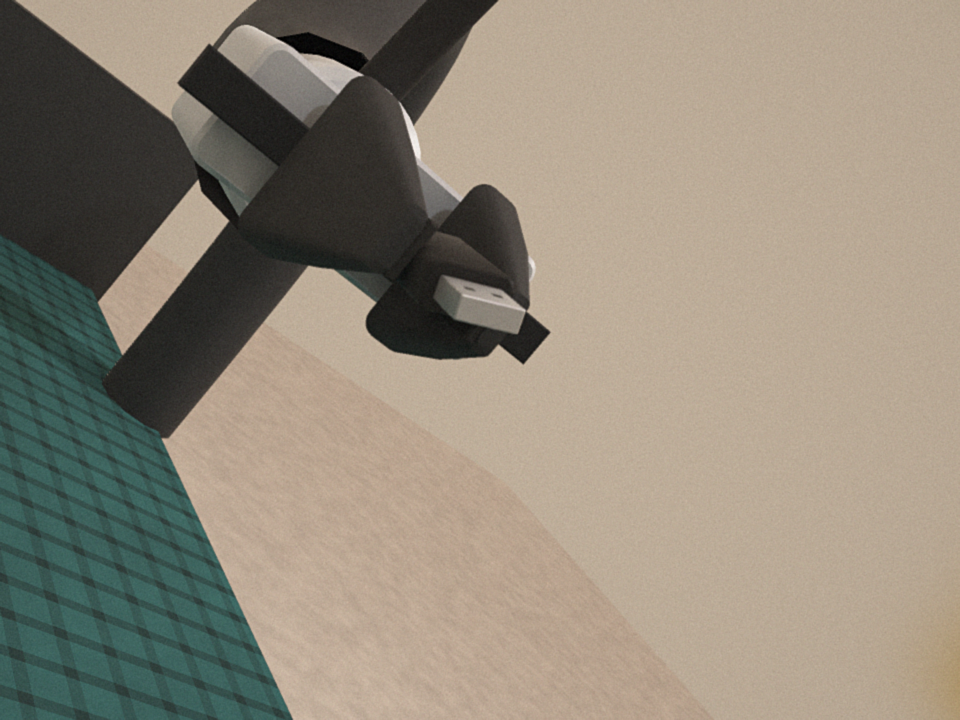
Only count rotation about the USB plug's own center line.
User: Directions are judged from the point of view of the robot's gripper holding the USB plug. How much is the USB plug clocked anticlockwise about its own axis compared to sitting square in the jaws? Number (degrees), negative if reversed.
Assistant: -23.5

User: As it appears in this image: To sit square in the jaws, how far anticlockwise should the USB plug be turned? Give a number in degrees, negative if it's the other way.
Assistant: -23.5

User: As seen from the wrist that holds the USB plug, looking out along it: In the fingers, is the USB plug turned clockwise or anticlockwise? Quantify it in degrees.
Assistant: 23.5° clockwise
